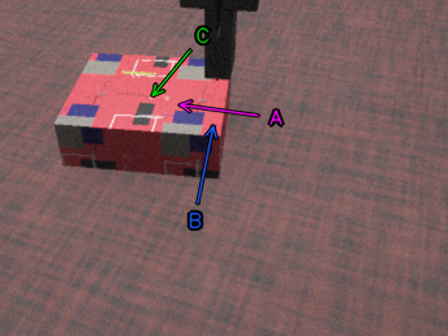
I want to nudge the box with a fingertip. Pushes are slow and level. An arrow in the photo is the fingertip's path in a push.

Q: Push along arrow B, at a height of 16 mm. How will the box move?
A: It slides, and turns counterclockwise by about 25° (seen from above).
